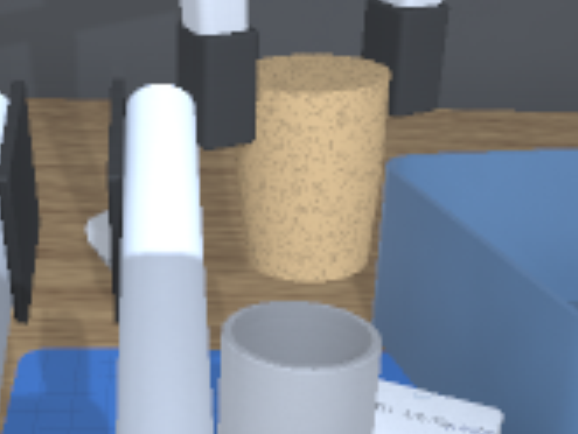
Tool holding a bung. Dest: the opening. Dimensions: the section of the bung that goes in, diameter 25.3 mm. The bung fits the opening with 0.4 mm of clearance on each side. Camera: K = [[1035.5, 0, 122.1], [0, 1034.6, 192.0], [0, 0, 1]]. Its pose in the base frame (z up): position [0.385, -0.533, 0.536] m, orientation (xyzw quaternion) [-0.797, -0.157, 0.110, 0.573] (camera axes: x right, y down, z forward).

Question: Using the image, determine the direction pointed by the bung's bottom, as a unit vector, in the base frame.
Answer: [0.04, 0.05, -1.00]

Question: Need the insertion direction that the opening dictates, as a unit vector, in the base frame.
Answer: [0.00, 0.00, -1.00]

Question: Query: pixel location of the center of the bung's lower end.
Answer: (306, 256)

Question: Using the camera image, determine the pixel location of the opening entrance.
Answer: (301, 333)

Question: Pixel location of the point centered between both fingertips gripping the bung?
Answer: (308, 119)

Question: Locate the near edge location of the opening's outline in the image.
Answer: (298, 365)

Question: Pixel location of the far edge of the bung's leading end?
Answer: (308, 233)

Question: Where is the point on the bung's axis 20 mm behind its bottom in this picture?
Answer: (308, 151)

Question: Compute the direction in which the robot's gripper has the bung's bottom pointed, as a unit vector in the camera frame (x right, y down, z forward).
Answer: [0.05, 0.94, 0.35]

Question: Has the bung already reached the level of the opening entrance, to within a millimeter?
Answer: No

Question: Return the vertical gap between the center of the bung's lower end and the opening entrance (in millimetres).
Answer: 15.4

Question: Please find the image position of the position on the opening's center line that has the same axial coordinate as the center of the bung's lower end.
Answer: (306, 256)

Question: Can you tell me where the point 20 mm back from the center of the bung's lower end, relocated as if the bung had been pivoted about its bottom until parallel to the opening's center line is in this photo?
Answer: (313, 150)

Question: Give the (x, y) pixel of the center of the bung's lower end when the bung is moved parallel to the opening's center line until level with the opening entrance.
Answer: (301, 332)
